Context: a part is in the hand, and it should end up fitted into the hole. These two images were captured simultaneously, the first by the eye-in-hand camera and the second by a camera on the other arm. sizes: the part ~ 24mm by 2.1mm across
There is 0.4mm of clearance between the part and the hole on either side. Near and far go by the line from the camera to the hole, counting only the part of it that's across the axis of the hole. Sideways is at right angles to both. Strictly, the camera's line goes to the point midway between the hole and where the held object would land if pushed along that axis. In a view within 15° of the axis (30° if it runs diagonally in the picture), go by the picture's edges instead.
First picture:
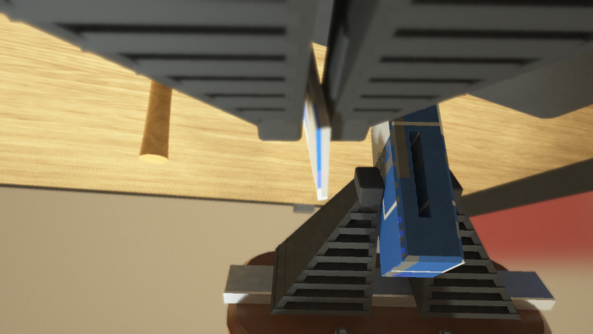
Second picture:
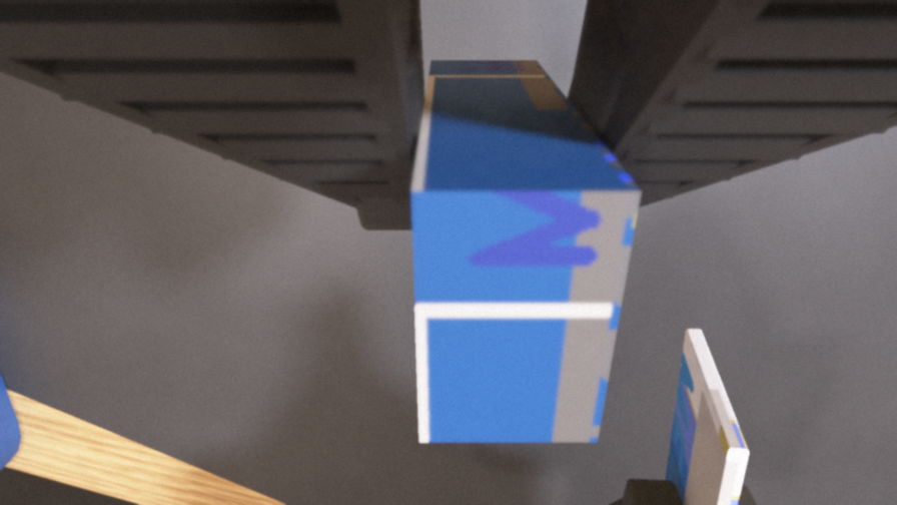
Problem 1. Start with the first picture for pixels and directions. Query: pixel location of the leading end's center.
(313, 151)

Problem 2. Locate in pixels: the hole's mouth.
(419, 171)

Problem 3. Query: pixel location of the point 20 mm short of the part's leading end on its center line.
(311, 104)

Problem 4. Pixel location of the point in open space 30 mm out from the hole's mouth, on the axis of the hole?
(468, 106)

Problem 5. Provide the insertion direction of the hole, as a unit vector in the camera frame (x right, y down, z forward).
[-0.01, 0.42, 0.91]

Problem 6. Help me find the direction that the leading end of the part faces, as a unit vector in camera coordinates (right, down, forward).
[0.06, 0.39, 0.92]

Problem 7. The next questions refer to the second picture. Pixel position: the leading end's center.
(713, 380)

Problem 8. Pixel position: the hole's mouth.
(498, 303)

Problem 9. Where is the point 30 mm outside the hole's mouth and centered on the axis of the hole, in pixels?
(489, 474)

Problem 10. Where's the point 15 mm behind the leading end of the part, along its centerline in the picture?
(698, 464)

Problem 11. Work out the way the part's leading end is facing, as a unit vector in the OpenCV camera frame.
[-0.07, -0.89, -0.45]

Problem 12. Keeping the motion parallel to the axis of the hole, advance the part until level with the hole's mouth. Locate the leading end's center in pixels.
(734, 306)

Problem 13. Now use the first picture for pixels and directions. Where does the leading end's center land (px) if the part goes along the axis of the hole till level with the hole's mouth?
(311, 171)

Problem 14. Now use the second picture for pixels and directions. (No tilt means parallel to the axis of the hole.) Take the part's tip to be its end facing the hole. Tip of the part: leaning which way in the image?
Left

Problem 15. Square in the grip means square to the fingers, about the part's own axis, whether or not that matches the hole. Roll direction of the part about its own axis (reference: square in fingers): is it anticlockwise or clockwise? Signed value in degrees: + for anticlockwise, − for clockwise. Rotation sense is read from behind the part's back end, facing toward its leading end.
8

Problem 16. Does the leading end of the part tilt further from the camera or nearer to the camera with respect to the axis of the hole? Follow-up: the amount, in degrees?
0°

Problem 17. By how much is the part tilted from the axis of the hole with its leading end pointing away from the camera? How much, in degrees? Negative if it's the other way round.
0

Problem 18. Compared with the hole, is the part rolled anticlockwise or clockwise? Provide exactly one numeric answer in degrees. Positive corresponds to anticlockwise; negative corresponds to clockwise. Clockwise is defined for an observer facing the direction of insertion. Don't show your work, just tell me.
10
